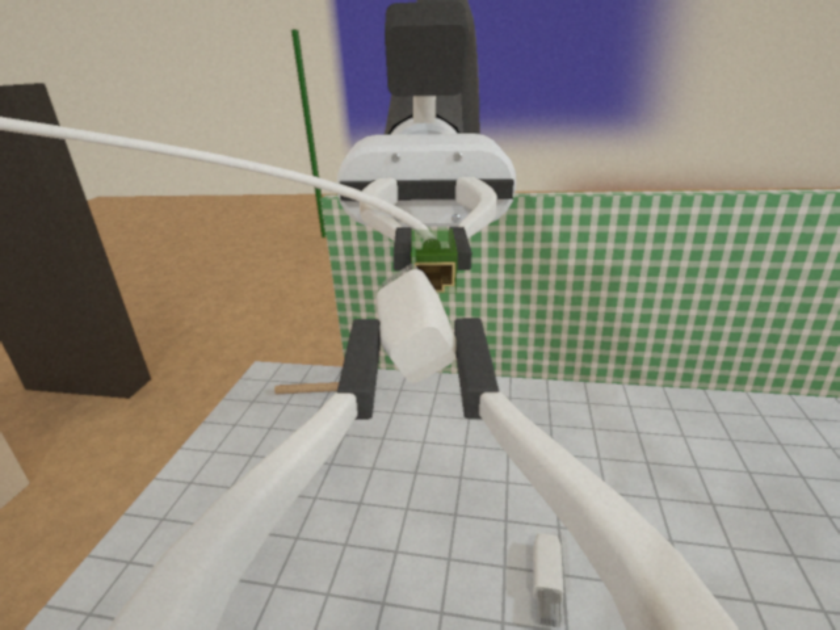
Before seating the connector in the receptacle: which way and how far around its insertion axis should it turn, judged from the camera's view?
clockwise 31°
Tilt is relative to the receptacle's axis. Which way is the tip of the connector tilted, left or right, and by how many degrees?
Left, 6 degrees
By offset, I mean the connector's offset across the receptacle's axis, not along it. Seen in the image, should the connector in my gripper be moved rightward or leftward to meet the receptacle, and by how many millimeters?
Rightward, 10 mm
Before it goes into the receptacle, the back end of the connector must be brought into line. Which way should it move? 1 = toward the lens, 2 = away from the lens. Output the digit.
2
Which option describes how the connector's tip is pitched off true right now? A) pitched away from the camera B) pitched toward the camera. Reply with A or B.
A
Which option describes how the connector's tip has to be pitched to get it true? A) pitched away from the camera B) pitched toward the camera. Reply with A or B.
B
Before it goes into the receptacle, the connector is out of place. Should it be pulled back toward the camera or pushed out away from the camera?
Pushed out
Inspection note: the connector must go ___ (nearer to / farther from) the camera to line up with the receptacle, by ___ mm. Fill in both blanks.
Farther from, 2 mm
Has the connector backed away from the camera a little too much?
No
